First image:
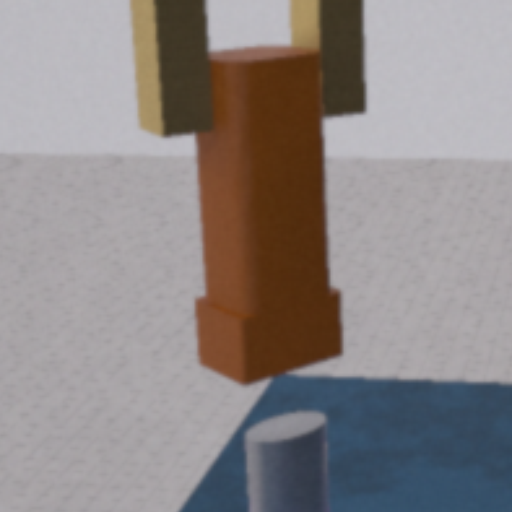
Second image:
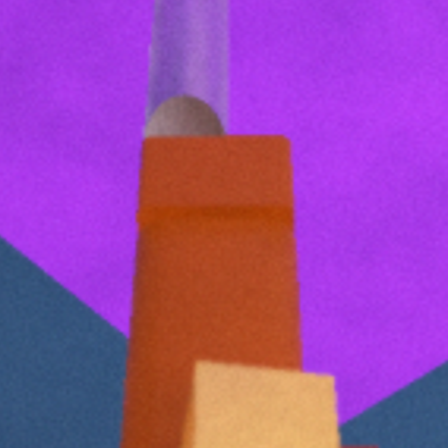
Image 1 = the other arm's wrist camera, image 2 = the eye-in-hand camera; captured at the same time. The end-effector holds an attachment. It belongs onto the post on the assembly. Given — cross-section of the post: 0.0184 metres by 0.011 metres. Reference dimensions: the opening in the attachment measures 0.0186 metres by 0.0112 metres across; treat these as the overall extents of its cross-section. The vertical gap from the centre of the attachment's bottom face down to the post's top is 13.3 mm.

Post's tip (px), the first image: (286, 426)
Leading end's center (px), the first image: (271, 359)
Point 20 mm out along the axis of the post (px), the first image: (281, 333)
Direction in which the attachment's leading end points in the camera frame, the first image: [0.02, 0.97, 0.25]
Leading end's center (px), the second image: (217, 219)
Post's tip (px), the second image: (185, 155)
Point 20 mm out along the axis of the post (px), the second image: (182, 253)
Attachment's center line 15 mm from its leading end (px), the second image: (217, 298)
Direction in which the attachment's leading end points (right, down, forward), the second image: [0.00, -0.65, 0.76]
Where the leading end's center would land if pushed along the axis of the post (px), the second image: (218, 156)
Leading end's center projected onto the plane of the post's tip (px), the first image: (274, 420)

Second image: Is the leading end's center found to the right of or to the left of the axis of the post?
Right

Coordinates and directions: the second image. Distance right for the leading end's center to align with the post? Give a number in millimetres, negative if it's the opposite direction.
-4

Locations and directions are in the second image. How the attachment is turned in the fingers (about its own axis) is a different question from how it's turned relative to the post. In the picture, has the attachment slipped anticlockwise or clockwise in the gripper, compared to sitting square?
anticlockwise

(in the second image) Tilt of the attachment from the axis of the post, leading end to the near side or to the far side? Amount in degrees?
0°

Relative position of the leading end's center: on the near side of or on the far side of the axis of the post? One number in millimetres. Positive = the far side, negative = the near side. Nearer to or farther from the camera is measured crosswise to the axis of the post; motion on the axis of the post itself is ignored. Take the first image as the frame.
4
